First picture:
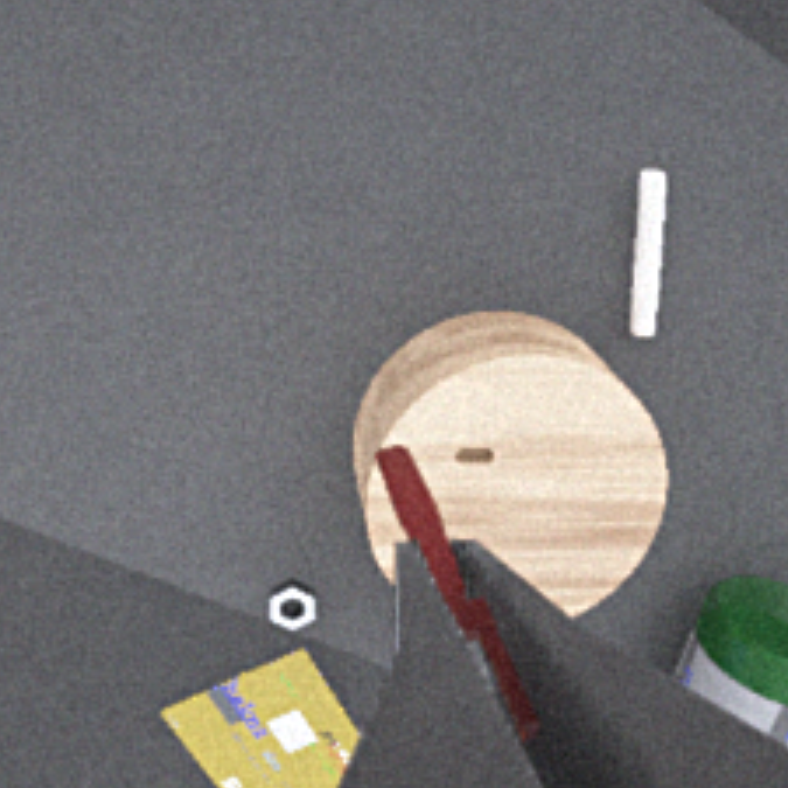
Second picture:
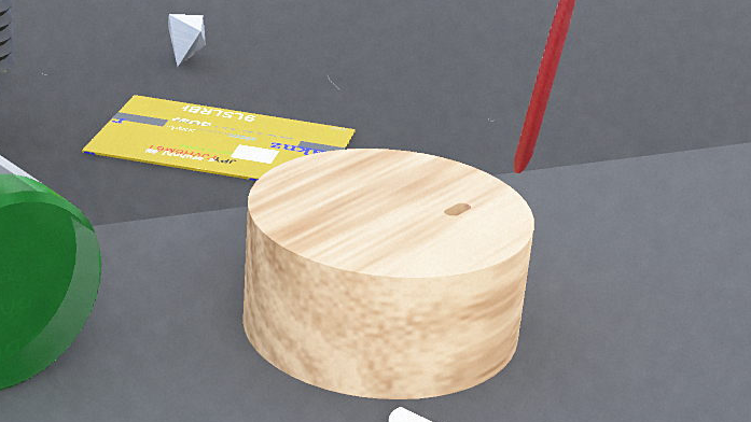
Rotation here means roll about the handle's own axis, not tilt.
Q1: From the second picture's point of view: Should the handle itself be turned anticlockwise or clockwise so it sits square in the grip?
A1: Clockwise
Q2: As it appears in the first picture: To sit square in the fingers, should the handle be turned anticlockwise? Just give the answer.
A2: No
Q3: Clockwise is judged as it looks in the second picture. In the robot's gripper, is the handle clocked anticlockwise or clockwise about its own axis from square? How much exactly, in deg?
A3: 9° anticlockwise
